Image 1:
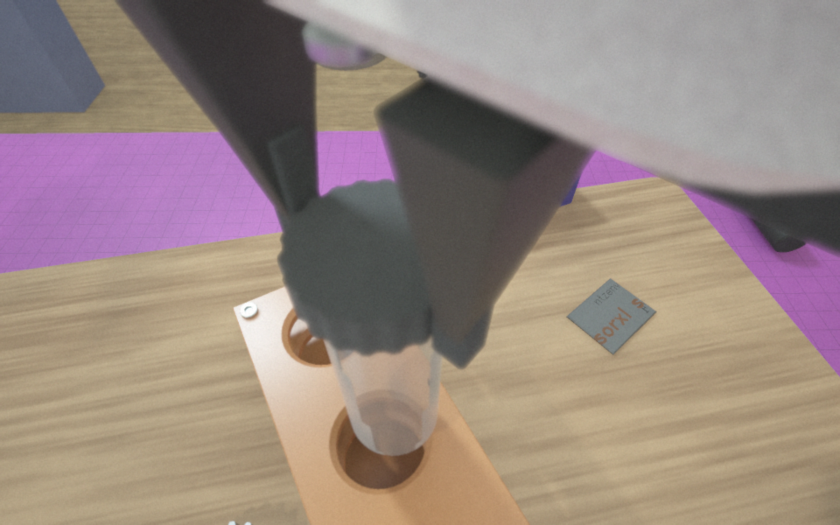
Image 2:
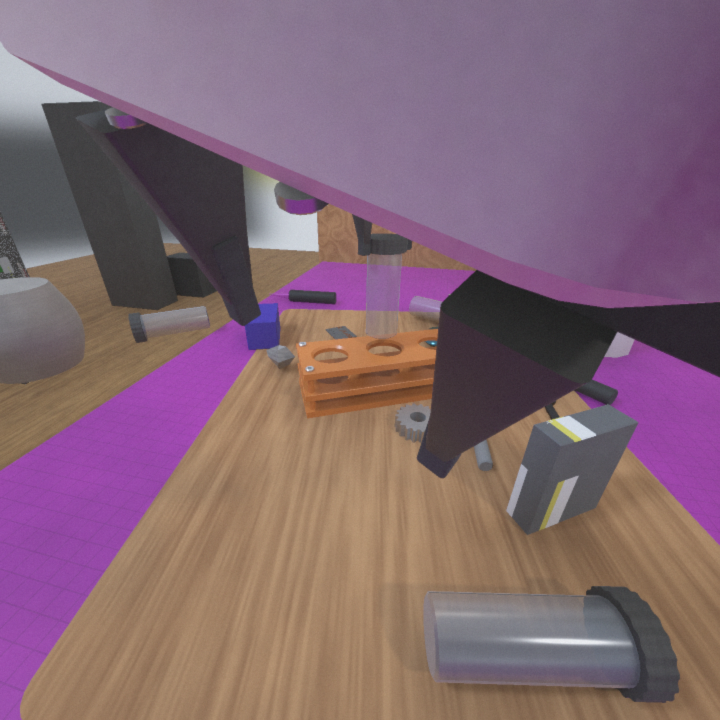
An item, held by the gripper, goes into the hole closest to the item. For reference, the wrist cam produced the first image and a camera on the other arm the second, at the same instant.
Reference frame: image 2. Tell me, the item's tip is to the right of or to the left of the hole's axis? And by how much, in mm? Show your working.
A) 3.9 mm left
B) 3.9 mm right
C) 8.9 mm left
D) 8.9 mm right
Leading end at (381,333), hole at (385,347)
Gap along the axis ≈ 11.1 mm
Pushed straight in, it lands at (380,344)
Its miss has a component of 4.4 px to the left
Scale that way ≈ 1.13 px/mm
Offset = 4.4 / 1.13 = 3.9 mm
So: A
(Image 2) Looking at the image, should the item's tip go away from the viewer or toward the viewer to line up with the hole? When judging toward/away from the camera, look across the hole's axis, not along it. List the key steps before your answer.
Image 2: leading end at (381,333), hole at (385,347)
Image 1: leading end at (394,411), hole at (380,438)
Let g be the gap along the axis, d the offset away from image 2's camera, and s the offset to the right in image 2
s ≈ -3.9 mm
In image 2 it looks 12.4 mm out along the axis: 0.9 g + 0.44 d = 12.4
In image 1 it looks 5.8 mm across the axis (right is positive): 1.0 d - 0.09 s = 5.8
Solving: g = 11.1 mm, d = 5.4 mm
So: toward
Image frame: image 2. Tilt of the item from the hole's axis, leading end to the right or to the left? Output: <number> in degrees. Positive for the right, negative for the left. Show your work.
Leading end at (381,333)
50 mm back along its center line: (383,276)
If it were straight, that would be at (383,276)
The difference has a component of 0.0 px to the left
At about 1.24 px/mm, that's 0.0 / 1.24 = 0.0 mm
Its upper end leans asin(0.0 / 50) = 0° that way
So: 0
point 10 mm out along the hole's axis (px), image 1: (378,427)
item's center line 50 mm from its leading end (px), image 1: (384,330)
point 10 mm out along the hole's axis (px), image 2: (385,337)
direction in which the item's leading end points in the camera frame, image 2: [-0.01, 0.88, 0.47]
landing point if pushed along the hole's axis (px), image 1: (395,423)
